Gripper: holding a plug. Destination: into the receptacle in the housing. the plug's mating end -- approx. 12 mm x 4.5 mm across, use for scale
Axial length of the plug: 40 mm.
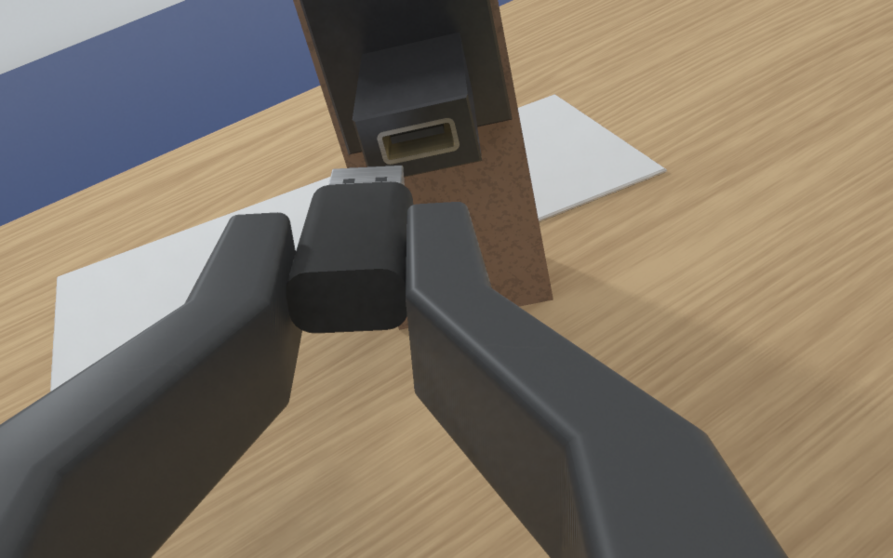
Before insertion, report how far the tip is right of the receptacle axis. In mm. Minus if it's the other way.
-8

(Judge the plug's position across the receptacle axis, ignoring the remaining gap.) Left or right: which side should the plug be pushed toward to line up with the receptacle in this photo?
right

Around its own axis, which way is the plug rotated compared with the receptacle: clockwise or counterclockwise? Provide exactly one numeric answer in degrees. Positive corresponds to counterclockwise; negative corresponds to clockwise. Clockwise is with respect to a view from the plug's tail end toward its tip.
-10

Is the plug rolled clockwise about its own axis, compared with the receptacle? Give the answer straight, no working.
Yes

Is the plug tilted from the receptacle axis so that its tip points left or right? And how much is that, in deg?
Right, 2°

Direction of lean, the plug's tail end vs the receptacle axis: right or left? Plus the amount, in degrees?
Left, 2°

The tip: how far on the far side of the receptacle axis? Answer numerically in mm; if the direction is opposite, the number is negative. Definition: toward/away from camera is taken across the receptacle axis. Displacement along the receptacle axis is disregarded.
3

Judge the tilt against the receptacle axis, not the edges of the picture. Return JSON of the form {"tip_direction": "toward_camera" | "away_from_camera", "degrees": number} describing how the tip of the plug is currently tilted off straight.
{"tip_direction": "away_from_camera", "degrees": 4}

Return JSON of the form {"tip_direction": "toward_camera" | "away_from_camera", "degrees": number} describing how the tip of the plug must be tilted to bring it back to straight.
{"tip_direction": "toward_camera", "degrees": 4}
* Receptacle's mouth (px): (418, 141)
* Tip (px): (368, 178)
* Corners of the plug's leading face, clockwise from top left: (332, 168), (402, 164), (404, 189), (335, 192)
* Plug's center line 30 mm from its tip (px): (353, 265)
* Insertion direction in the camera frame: [-0.04, -0.57, 0.82]
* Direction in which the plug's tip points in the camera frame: [-0.01, -0.51, 0.86]
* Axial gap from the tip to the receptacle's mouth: 9 mm
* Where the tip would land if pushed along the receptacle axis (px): (371, 155)
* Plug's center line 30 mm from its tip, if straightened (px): (359, 278)
